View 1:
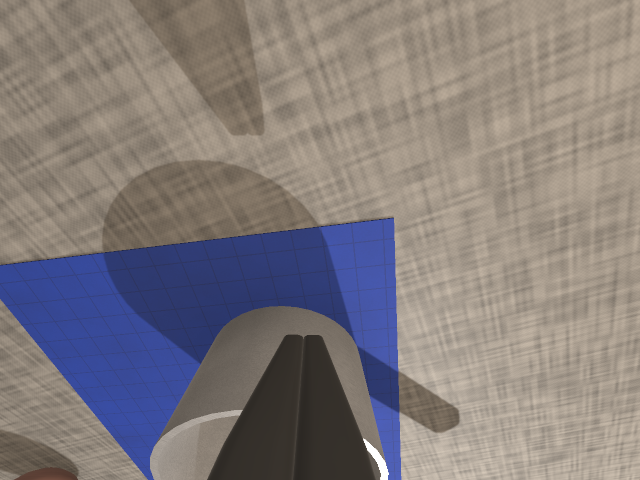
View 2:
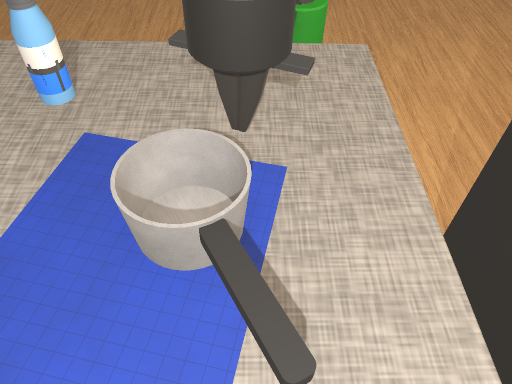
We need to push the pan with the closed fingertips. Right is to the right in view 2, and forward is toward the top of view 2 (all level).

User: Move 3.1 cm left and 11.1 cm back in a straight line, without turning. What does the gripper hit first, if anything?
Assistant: The pan
